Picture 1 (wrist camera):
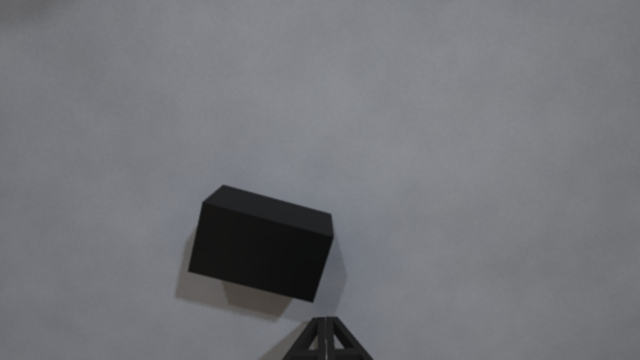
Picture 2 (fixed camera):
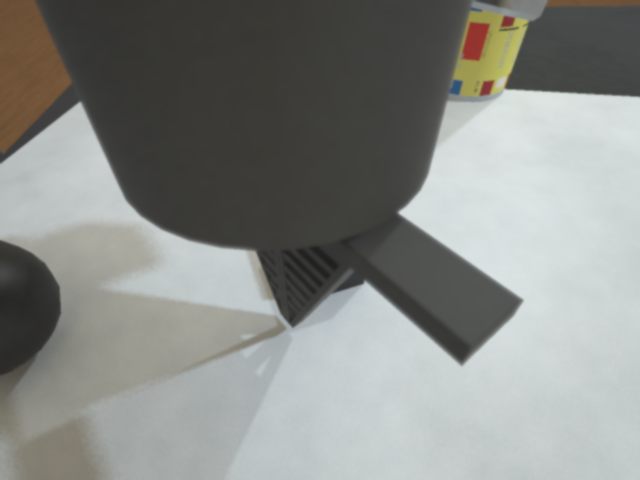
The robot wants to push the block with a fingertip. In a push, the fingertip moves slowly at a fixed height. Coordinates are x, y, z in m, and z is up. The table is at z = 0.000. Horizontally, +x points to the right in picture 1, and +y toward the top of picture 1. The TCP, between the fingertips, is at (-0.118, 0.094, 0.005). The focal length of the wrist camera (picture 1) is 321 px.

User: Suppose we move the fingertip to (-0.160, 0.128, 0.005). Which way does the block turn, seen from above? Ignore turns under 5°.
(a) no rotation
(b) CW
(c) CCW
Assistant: b
